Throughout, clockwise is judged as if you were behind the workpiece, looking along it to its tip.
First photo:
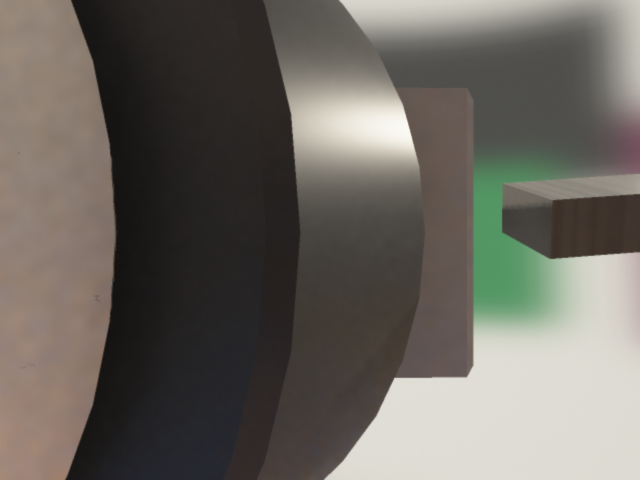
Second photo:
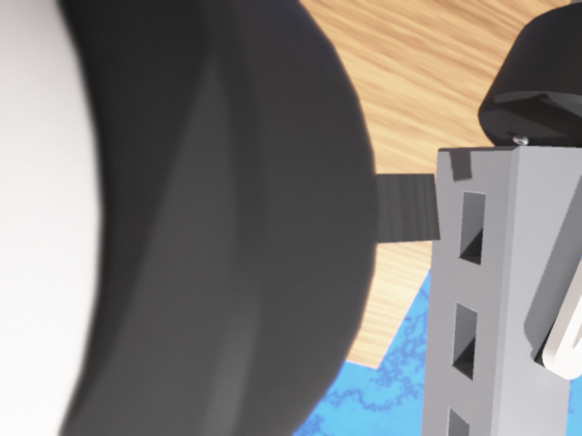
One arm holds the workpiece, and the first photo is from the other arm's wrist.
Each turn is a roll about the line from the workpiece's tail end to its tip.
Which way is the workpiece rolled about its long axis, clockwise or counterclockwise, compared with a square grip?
Counterclockwise
